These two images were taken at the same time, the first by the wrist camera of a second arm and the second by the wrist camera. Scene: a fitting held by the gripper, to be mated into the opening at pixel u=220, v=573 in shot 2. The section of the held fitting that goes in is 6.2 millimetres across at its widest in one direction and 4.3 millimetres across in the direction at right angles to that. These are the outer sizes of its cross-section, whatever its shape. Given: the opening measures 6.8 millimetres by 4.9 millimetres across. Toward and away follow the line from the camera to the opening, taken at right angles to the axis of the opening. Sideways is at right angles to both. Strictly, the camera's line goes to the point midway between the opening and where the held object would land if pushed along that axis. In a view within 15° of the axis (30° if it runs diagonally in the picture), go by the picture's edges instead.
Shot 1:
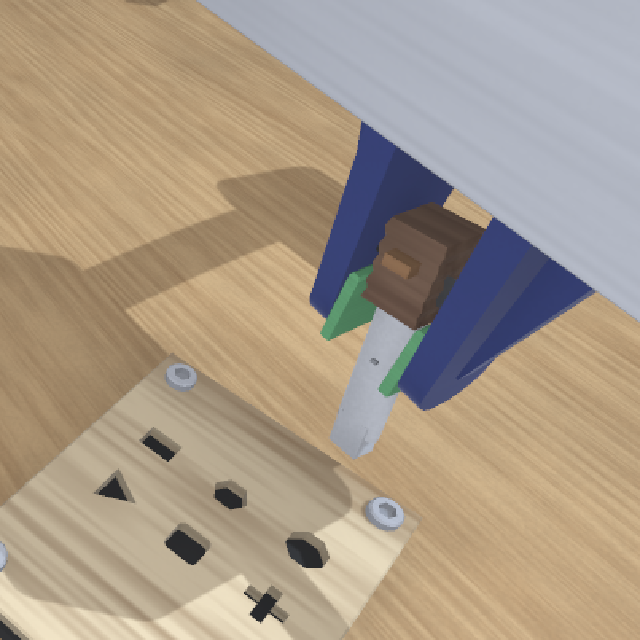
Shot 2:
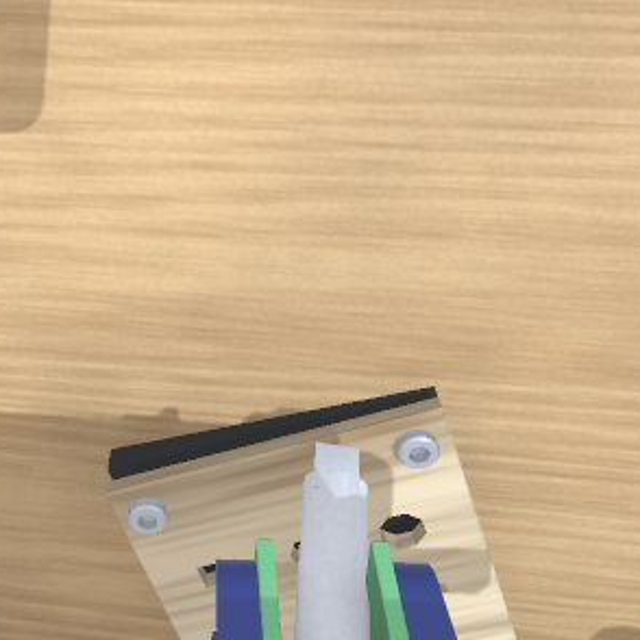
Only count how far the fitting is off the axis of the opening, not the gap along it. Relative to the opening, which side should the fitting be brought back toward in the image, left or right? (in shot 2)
Left
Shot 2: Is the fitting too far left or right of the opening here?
right
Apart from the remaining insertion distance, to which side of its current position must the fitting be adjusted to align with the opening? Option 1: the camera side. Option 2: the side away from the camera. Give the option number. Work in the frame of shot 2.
2
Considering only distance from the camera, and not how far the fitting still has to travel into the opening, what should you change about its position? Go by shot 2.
Move it farther from the camera
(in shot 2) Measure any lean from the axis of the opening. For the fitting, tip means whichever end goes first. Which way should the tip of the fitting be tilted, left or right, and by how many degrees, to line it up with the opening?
Left, 10 degrees
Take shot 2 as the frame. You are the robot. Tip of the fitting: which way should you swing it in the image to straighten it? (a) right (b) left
b
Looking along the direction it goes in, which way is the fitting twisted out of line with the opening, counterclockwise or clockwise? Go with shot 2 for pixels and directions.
It's twisted 20° clockwise out of line.
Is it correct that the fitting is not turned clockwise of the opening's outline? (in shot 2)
No
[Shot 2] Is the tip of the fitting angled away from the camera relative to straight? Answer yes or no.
no
